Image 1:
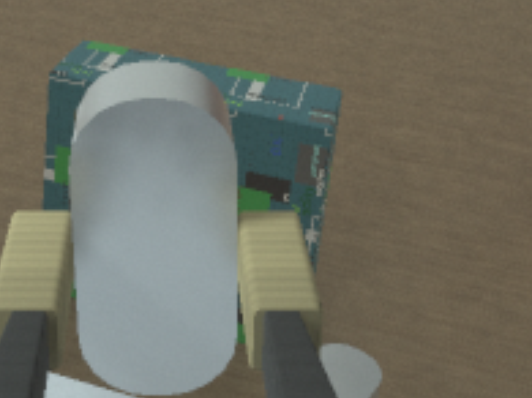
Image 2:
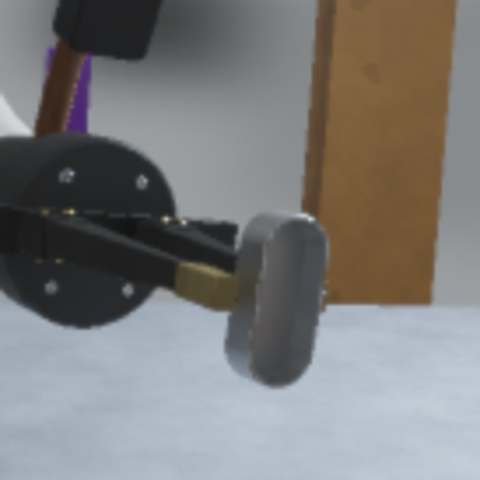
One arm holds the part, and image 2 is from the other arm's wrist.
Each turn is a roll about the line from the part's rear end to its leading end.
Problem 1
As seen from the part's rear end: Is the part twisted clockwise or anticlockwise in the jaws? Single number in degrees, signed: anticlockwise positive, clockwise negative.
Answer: 1
